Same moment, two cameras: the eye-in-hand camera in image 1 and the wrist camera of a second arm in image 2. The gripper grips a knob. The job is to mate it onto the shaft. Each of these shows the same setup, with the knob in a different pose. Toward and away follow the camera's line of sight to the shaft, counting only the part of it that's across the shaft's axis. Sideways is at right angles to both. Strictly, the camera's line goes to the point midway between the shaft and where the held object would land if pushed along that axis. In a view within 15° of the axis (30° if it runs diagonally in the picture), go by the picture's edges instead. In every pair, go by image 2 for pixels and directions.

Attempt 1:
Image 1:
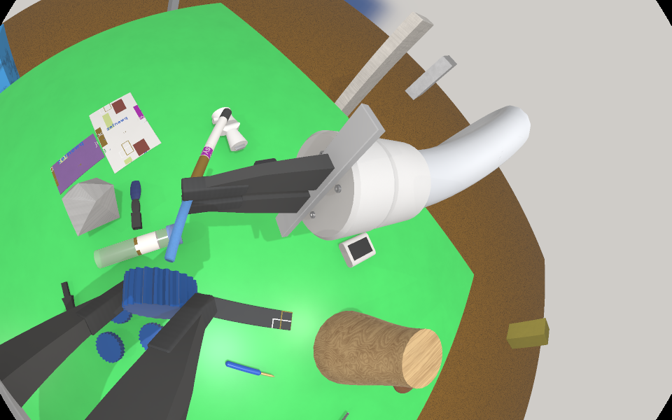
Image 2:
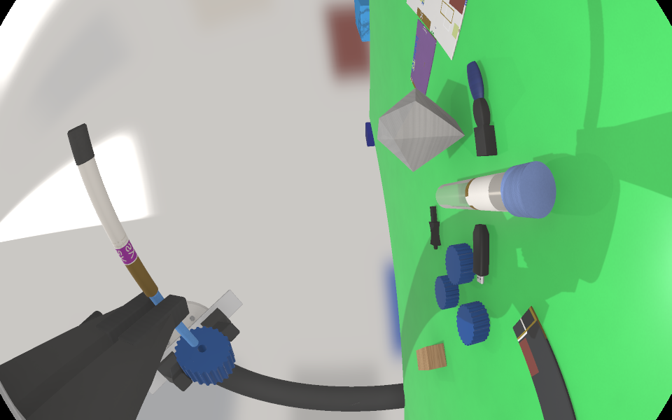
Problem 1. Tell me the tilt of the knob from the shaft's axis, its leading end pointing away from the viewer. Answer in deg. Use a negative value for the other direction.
1

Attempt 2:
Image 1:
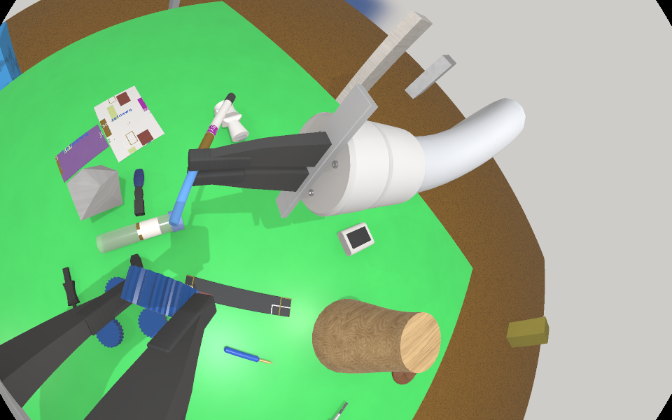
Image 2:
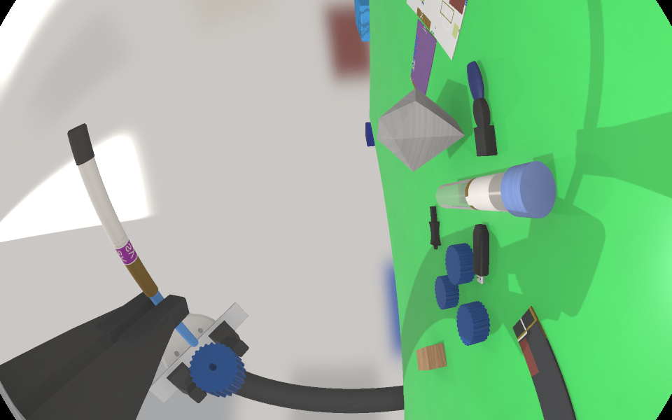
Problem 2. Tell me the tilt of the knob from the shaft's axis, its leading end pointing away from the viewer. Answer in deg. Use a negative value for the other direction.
0

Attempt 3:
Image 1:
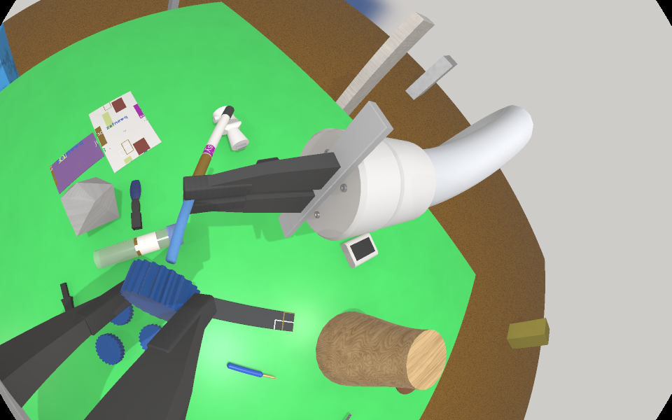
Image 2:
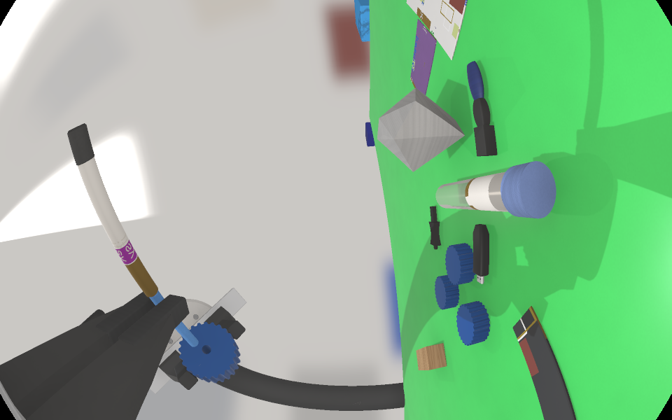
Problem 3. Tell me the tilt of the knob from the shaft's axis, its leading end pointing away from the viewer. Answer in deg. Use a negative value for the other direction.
-11

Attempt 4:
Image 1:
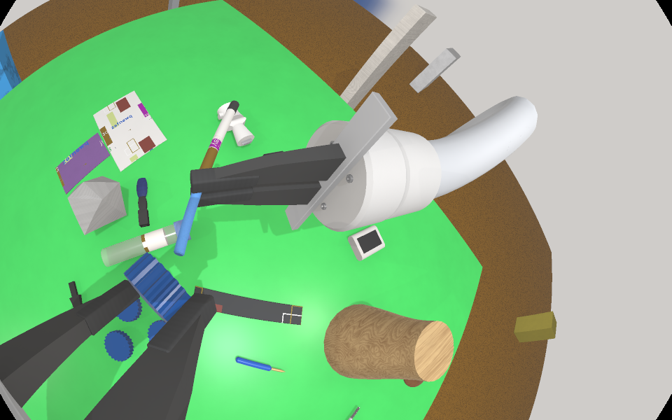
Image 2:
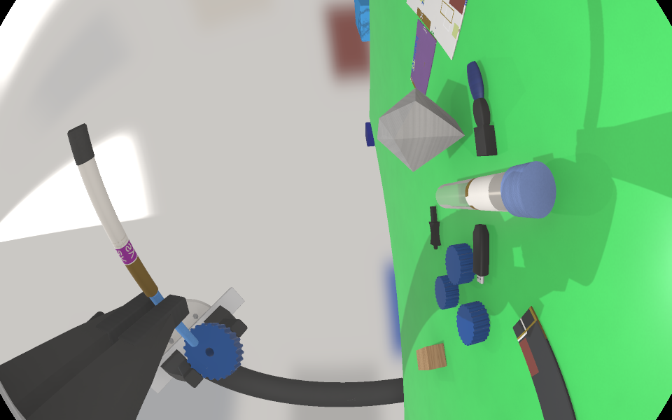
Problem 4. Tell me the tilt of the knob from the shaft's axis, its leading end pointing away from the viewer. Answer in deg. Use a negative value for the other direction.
-24
